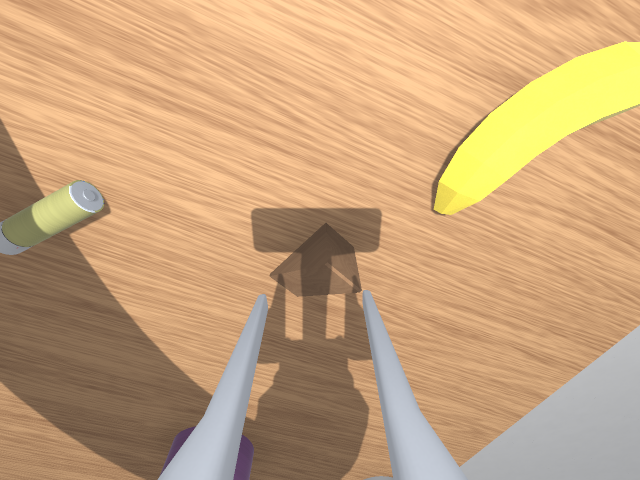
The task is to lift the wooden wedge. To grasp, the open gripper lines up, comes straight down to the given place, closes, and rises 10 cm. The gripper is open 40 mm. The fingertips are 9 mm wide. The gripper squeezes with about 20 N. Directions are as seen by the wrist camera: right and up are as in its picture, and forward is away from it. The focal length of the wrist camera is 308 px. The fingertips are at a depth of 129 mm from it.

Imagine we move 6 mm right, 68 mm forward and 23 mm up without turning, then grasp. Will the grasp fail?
Yes

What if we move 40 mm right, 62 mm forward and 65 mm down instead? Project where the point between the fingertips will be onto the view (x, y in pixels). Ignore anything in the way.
(381, 385)

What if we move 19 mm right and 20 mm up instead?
(360, 251)

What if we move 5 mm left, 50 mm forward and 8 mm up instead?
(306, 268)

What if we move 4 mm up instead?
(314, 289)

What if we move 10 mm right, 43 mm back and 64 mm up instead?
(347, 100)

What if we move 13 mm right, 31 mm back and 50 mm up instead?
(352, 160)

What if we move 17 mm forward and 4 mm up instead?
(315, 283)

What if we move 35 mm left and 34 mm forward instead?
(249, 286)
